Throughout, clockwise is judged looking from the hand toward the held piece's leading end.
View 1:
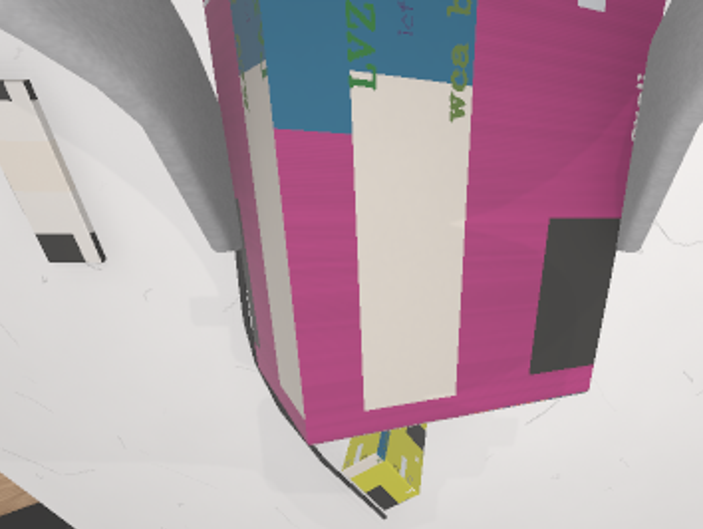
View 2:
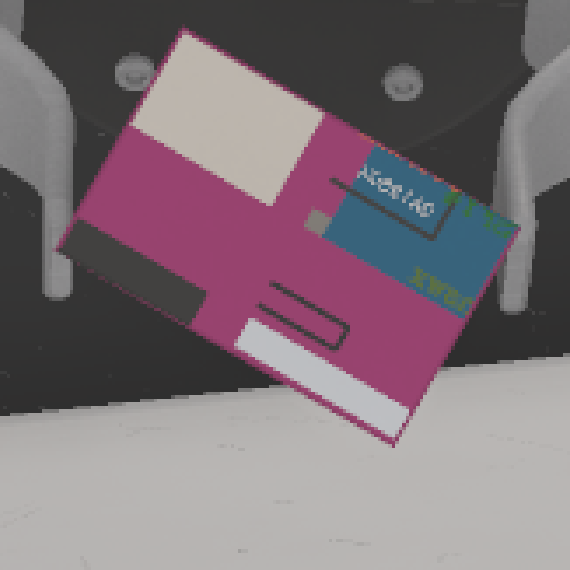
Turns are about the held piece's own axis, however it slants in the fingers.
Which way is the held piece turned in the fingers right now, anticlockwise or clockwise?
anticlockwise
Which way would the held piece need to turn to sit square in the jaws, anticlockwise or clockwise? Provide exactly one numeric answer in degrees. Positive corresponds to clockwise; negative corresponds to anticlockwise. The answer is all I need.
28
